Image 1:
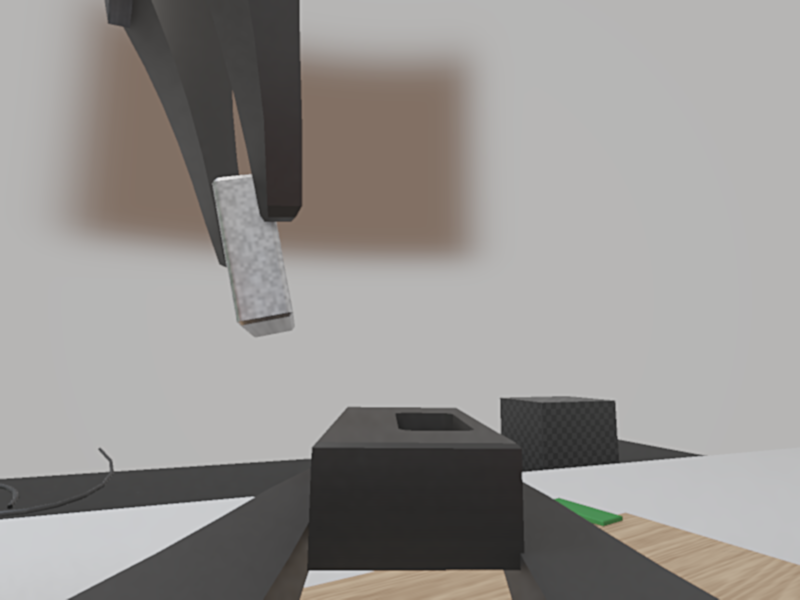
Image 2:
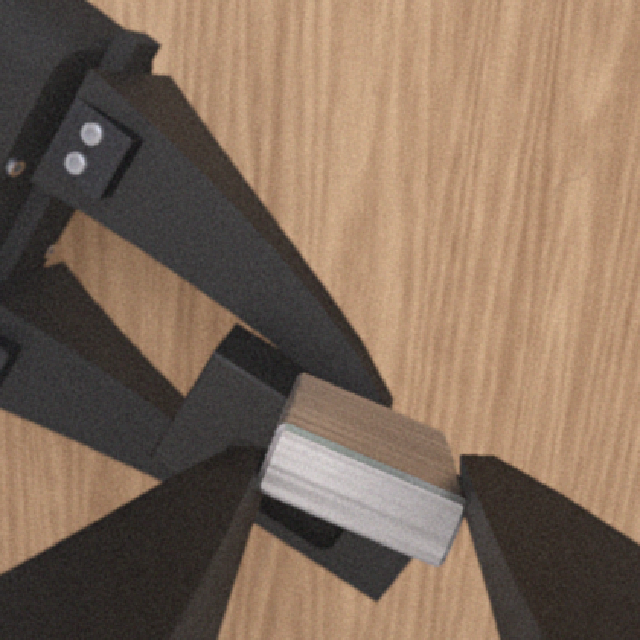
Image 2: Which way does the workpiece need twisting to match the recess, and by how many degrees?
Clockwise, 10.1°
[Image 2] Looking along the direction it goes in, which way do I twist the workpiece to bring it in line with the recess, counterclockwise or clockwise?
Twist it 10.1° clockwise.
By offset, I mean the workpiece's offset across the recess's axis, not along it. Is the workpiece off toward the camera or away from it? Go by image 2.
toward
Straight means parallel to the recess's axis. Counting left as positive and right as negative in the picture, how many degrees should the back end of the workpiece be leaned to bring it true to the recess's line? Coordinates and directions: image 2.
2.9°
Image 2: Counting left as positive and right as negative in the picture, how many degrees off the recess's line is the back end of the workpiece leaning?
-2.9°
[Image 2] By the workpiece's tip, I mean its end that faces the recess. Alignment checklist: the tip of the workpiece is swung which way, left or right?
left
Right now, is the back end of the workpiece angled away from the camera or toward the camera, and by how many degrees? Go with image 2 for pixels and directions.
Toward the camera, 12.5 degrees
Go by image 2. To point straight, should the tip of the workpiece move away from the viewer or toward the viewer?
toward
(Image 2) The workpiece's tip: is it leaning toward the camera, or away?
away
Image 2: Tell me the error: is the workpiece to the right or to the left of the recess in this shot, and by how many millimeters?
To the right, 11 millimeters
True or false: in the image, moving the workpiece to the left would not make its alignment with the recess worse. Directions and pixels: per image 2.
True
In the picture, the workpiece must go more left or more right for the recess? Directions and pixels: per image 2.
More left
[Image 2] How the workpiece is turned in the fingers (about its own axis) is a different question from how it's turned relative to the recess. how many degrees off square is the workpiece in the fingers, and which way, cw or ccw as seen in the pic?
21.6° cw
